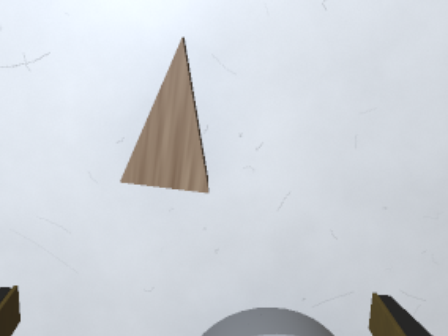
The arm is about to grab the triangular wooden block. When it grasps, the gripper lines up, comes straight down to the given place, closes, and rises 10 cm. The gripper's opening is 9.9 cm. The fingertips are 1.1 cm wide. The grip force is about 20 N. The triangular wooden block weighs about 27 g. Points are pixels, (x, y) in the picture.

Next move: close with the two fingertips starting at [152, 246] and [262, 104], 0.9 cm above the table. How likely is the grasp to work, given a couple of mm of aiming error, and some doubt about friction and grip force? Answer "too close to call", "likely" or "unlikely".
too close to call
